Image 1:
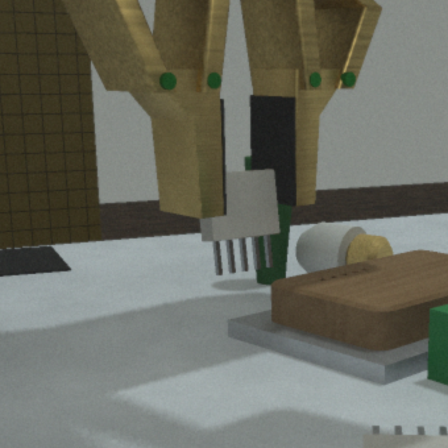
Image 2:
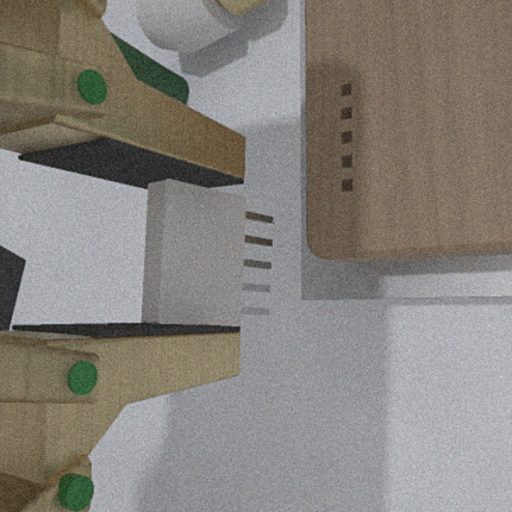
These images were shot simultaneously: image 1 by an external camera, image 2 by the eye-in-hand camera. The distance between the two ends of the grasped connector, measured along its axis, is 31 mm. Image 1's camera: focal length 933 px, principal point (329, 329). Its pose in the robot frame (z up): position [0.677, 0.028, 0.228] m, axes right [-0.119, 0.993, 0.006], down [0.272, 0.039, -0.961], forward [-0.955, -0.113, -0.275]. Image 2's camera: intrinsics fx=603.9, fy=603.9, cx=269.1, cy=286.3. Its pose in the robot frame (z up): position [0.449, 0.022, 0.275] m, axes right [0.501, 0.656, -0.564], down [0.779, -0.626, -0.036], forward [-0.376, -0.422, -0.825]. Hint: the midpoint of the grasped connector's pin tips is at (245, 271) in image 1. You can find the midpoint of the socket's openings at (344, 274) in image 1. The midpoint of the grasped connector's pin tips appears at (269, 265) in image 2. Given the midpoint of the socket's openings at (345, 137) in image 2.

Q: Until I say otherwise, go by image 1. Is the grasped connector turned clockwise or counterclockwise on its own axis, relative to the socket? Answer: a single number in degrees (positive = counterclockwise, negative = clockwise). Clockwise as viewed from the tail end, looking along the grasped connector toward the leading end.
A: -2
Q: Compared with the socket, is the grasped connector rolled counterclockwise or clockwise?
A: Clockwise
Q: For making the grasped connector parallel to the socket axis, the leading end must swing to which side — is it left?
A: Yes
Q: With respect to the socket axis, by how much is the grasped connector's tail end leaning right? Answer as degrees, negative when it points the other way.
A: -5
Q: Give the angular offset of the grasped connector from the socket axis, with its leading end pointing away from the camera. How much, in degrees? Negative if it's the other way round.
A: -8
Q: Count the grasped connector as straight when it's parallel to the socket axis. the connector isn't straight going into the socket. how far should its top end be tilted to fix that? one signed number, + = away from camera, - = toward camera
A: -8°
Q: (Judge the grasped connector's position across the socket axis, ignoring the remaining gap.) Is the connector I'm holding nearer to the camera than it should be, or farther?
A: It's nearer than it should be.
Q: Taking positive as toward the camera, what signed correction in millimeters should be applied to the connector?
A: -5.2 mm
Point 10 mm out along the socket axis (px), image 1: (344, 243)
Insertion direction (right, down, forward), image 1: [-0.01, 0.96, 0.27]
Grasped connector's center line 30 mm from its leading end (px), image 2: (157, 251)
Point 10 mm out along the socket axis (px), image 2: (322, 124)
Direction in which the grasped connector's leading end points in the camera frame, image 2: [0.69, 0.06, 0.72]
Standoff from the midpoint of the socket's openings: 2.1 mm
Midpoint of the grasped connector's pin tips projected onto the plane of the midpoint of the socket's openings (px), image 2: (274, 266)
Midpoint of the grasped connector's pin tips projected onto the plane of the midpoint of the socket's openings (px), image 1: (245, 277)
